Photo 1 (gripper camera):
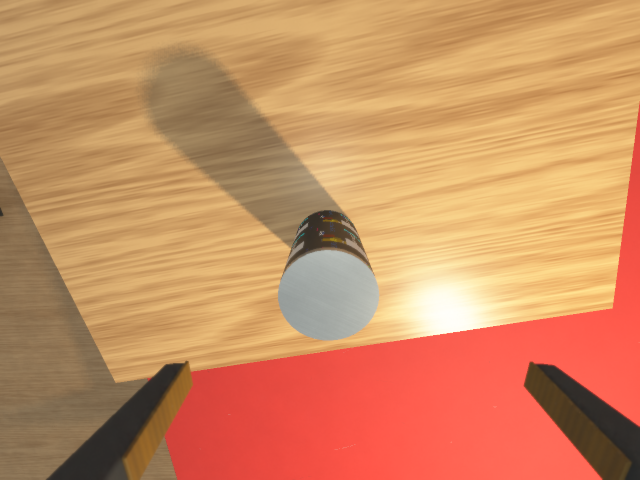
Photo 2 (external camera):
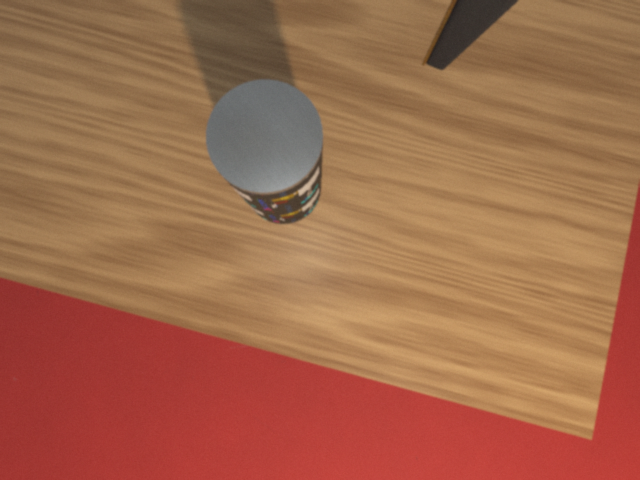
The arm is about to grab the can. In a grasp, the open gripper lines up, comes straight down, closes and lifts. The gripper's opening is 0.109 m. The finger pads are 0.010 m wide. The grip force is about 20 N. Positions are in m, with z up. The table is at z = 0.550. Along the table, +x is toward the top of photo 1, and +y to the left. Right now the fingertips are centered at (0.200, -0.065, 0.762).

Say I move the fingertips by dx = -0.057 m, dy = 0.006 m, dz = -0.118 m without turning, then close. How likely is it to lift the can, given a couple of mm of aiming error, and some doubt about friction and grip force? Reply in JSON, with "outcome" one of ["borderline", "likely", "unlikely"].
{"outcome": "unlikely"}

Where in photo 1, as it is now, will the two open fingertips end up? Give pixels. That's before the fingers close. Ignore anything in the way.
(261, 319) and (400, 319)

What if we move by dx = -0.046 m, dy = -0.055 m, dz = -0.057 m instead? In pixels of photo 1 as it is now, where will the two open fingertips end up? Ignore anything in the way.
(342, 363) and (537, 364)

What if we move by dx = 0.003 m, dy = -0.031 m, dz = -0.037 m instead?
(295, 305) and (540, 305)

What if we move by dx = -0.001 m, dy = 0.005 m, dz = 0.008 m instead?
(162, 395) and (527, 396)

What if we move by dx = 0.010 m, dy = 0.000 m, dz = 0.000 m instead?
(186, 346) and (533, 347)
